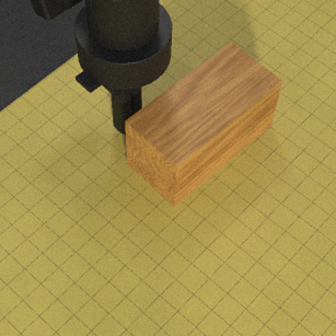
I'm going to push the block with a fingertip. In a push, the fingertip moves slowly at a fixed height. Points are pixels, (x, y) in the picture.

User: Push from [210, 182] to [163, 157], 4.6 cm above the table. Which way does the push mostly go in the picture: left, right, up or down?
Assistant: left

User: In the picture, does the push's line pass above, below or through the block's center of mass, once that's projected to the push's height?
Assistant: Below it

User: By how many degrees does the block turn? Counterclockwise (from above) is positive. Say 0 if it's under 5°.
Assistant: -23
